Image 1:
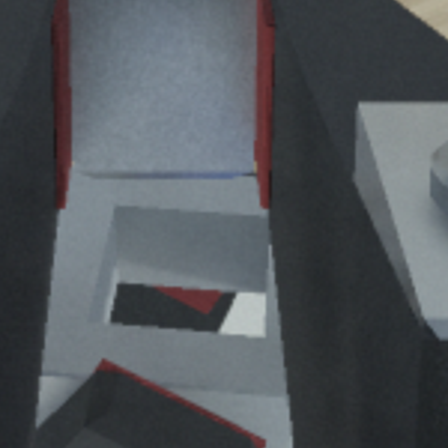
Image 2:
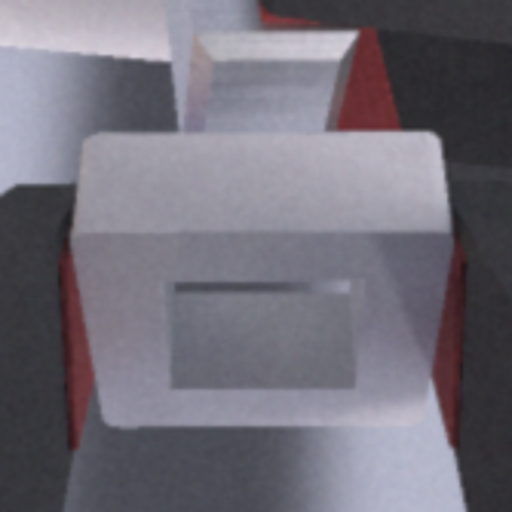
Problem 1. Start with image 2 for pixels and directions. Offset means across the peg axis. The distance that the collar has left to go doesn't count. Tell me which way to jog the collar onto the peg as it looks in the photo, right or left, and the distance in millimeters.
Right, 3 millimeters

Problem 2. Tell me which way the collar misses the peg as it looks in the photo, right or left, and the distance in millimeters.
Left, 3 millimeters

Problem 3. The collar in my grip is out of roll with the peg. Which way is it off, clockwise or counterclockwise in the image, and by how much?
Counterclockwise, by 7°.

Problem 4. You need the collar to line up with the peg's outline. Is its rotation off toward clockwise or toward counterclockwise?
It's off toward counterclockwise.

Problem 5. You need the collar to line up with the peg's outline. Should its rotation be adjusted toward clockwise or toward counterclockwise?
It should be adjusted toward clockwise.

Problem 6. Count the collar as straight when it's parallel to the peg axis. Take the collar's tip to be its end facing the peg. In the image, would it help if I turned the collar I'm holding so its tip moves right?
No

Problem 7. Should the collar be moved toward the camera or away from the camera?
toward the camera

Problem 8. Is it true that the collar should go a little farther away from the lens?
No

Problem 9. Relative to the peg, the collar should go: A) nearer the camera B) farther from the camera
A
